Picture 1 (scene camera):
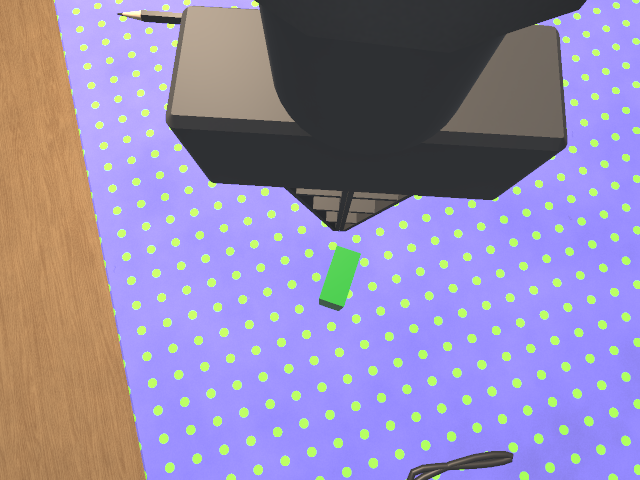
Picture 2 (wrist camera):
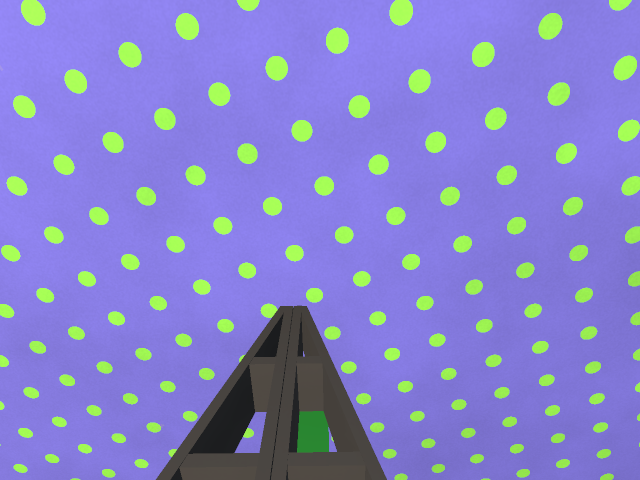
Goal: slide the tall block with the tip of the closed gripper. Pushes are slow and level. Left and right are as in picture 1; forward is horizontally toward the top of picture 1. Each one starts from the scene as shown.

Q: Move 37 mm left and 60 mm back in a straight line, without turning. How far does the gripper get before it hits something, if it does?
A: About 22 mm

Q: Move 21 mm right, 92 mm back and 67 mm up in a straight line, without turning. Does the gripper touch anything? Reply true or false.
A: true

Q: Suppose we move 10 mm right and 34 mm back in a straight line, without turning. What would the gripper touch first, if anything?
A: The tall block
